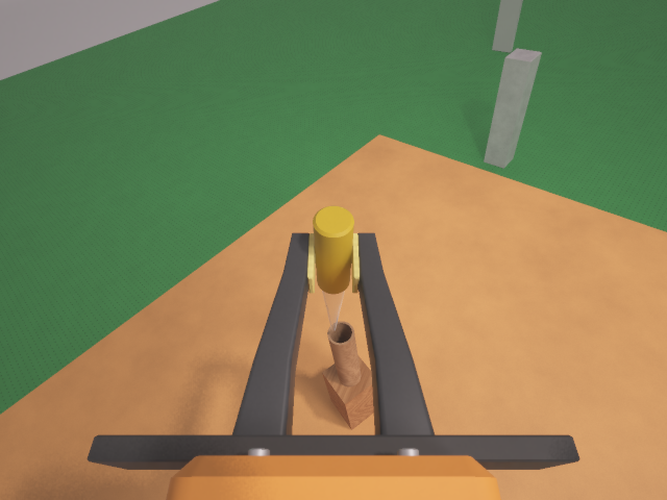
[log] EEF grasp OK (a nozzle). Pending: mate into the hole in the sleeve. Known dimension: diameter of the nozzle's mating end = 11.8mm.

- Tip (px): (333, 328)
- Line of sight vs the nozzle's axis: 23°
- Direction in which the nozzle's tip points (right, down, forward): [0.00, 0.58, 0.82]
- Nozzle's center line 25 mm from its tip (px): (333, 308)
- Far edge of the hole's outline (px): (338, 323)
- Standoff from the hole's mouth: 6.4 mm
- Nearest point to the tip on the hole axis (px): (339, 326)
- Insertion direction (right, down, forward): [0.12, 0.68, 0.73]
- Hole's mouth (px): (340, 332)
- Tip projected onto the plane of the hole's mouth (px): (334, 334)
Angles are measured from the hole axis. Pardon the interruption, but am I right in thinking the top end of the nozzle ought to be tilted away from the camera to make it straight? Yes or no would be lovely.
Yes
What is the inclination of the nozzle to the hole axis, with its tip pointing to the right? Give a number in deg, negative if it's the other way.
-5
